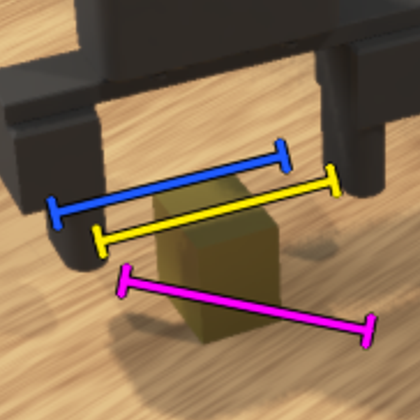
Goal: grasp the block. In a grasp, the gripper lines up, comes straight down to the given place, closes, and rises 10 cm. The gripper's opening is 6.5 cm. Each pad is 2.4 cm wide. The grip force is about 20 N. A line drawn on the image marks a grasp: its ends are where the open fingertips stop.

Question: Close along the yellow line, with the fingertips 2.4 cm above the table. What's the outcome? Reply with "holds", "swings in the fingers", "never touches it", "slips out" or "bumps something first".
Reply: holds
